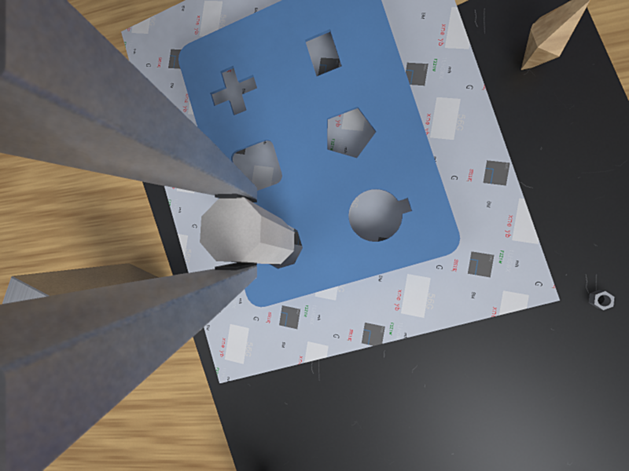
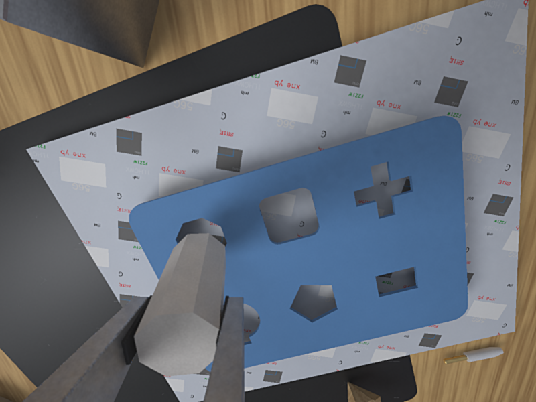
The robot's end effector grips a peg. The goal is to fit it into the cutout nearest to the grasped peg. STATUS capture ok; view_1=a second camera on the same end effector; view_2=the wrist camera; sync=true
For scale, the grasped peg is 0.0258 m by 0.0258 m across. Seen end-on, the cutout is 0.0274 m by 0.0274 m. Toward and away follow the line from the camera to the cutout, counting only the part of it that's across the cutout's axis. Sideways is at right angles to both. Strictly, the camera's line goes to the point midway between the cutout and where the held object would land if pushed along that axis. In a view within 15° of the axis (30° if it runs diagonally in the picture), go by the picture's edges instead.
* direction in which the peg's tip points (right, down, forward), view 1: [0.18, 0.11, 0.98]
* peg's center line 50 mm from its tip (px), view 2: (181, 335)
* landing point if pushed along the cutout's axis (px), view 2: (206, 241)
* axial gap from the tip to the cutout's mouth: 15.3 mm
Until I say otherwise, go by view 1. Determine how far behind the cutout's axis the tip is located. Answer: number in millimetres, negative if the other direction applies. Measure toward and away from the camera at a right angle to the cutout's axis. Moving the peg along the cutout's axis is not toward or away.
-0.3
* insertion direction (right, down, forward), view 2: [-0.02, -0.34, 0.94]
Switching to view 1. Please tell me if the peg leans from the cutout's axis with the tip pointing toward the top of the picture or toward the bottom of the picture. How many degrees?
down, 6°
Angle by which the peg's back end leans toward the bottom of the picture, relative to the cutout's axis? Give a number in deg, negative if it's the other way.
-6
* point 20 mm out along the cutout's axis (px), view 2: (192, 260)
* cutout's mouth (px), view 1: (279, 245)
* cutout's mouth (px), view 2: (201, 241)
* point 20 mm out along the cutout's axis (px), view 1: (269, 246)
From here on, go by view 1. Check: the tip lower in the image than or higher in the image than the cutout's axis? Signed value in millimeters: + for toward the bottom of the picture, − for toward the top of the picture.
-2.8
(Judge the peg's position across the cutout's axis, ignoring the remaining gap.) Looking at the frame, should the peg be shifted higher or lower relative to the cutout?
Lower
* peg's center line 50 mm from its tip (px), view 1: (234, 230)
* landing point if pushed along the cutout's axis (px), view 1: (279, 241)
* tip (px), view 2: (200, 256)
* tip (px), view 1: (272, 241)
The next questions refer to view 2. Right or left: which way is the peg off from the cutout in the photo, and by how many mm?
Right, 2.6 mm
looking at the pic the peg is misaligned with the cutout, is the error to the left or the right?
to the right
